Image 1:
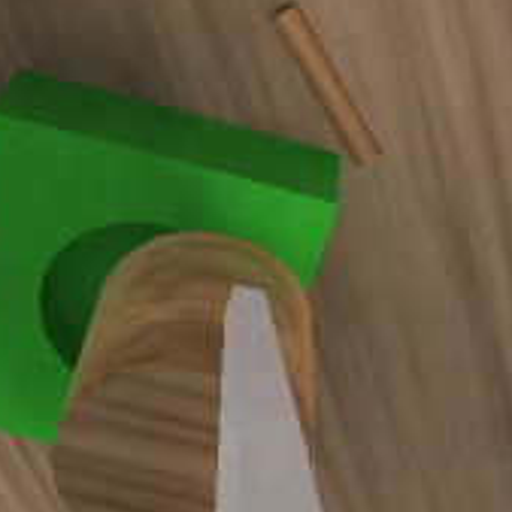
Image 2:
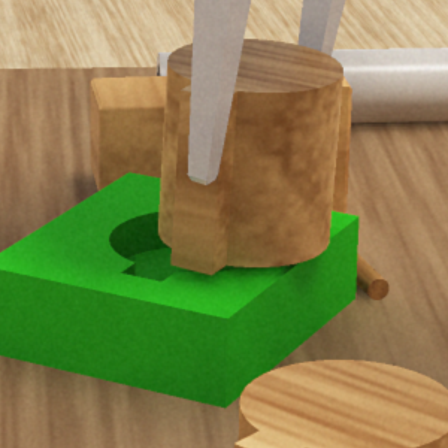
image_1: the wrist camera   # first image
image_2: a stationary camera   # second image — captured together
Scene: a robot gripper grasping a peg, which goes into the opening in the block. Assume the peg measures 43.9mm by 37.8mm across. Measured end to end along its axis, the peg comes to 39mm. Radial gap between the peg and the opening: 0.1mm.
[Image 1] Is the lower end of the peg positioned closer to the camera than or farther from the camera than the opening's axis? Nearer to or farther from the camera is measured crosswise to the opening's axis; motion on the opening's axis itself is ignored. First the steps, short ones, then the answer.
Image 1: leading end at (203,327), opening at (143,316)
Image 2: leading end at (243,234), opening at (194,239)
Let g be the gap along the axis, d the offset away from image 1's camera, and s the offset to the right in image 1
s ≈ 10.6 mm
In image 1 it looks -1.5 mm out along the axis: 0.57 g + 0.82 d - 0.04 s = -1.5
In image 2 it looks 1.3 mm out along the axis: 0.93 g - 0.33 d - 0.16 s = 1.3
Solving: g = 2.2 mm, d = -2.8 mm
=> Closer
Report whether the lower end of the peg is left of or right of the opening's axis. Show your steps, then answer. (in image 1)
Leading end at (203,327), opening at (143,316)
Gap along the axis ≈ 2.3 mm
Pushed straight in, it lands at (205,319)
Its miss has a component of 60.4 px right
Scale that way ≈ 5.67 px/mm
Offset = 60.4 / 5.67 = 10.7 mm
=> Right
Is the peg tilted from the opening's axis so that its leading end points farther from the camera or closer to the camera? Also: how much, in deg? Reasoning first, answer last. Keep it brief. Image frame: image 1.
If it were straight, the peg would be seen about 35° from end-on
It's seen about 34° from end-on
Its rear end leans 35 - 34 = 1° closer to the camera, so its leading end points farther from the camera
=> 1° farther
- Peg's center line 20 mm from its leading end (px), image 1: (192,396)
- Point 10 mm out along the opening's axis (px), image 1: (133,349)
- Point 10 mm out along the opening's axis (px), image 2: (195,197)
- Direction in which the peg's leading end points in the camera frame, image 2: [-0.04, 0.91, 0.41]
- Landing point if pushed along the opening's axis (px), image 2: (243,244)
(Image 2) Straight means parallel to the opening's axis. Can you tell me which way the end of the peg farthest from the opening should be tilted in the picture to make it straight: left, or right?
Left
